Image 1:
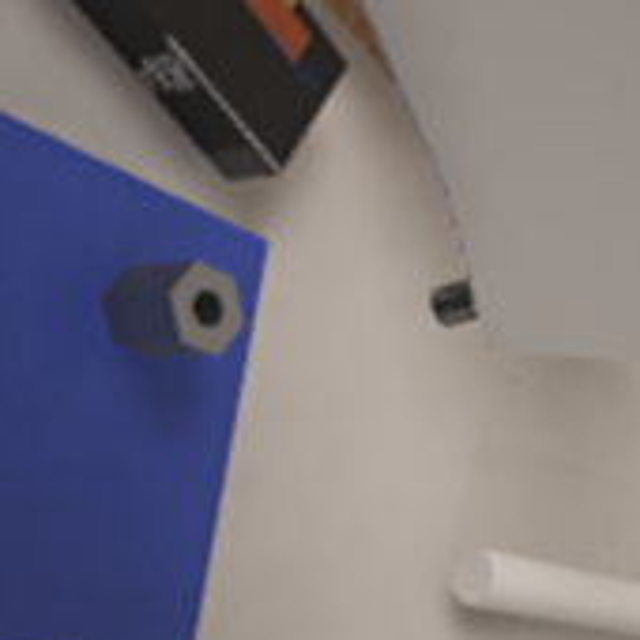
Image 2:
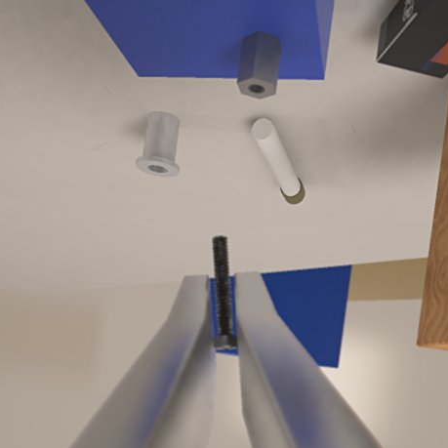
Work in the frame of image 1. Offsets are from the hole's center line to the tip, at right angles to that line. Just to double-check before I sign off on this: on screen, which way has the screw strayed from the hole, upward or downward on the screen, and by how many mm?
Downward, 1 mm

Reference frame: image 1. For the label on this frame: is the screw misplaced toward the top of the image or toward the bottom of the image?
Bottom

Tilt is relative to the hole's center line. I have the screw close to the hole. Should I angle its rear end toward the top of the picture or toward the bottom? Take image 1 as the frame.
Bottom

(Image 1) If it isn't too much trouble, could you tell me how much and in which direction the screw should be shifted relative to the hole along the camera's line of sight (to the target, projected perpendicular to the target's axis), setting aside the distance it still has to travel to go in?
6 mm away from the camera
